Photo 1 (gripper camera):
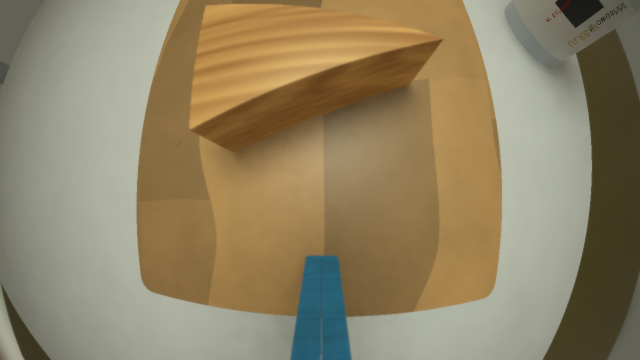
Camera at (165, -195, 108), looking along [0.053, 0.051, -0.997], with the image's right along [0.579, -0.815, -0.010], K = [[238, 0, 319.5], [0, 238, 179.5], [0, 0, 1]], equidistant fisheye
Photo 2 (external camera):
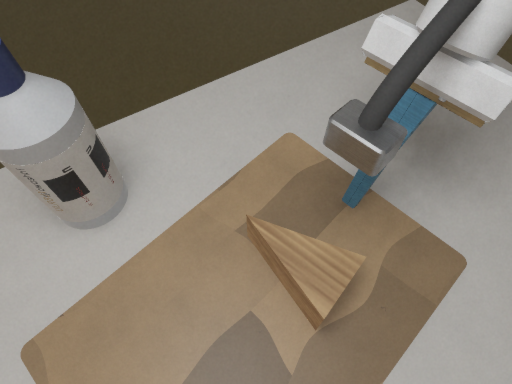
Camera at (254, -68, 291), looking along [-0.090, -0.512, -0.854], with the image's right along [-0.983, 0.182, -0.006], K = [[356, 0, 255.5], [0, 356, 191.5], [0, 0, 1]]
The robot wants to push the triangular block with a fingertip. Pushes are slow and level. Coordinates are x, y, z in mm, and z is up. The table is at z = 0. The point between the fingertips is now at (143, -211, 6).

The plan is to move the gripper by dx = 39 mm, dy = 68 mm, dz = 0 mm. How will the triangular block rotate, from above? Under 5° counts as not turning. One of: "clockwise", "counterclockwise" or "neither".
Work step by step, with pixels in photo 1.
The push goes from (321, 260) to (252, 103).
In photo 1, it goes mostly up.
The center of mass is at (285, 69). Projected to the push's height, it's at (289, 84).
The push's line passes left of the center of mass.
Pushing up, left of the center of mass, turns it clockwise.
Answer: clockwise

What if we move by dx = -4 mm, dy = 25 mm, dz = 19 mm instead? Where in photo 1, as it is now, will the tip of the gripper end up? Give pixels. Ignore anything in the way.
(259, 243)

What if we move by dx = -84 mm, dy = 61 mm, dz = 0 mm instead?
(147, 300)

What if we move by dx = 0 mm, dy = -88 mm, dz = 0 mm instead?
(453, 337)
